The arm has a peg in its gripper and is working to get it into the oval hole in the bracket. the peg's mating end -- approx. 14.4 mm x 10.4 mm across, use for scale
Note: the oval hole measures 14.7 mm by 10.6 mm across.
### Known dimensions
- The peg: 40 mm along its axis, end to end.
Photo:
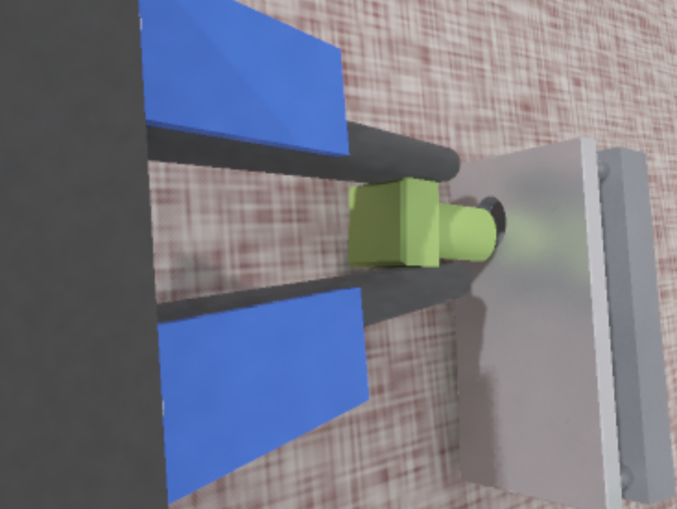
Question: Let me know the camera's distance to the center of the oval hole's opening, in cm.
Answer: 19.2 cm

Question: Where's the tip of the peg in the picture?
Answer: (481, 234)

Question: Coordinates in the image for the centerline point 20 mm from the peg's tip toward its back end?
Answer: (430, 229)

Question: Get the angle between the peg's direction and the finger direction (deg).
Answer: 23

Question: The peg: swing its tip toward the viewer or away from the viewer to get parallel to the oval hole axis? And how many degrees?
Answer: 0°

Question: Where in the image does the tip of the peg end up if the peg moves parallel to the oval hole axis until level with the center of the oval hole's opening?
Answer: (485, 235)

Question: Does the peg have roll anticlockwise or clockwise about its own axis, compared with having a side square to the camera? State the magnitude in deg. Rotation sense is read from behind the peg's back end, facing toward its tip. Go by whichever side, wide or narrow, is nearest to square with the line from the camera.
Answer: 8° anticlockwise

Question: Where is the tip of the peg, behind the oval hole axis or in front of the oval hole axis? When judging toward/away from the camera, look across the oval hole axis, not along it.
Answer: Behind

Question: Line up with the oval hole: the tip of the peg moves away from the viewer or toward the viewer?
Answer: Toward

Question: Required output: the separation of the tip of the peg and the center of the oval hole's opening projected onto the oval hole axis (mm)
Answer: 1.9

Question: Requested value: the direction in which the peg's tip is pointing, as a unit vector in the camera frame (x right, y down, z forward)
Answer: [0.80, 0.10, 0.59]

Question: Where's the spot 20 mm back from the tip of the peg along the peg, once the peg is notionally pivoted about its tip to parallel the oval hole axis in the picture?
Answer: (430, 229)

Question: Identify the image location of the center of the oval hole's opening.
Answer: (490, 222)

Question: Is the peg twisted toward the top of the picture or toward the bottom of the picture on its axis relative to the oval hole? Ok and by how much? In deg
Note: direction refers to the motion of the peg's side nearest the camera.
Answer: 2° down

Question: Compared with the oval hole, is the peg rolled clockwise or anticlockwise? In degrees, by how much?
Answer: 2° clockwise

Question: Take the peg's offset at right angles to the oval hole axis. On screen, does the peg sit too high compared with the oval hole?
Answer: No
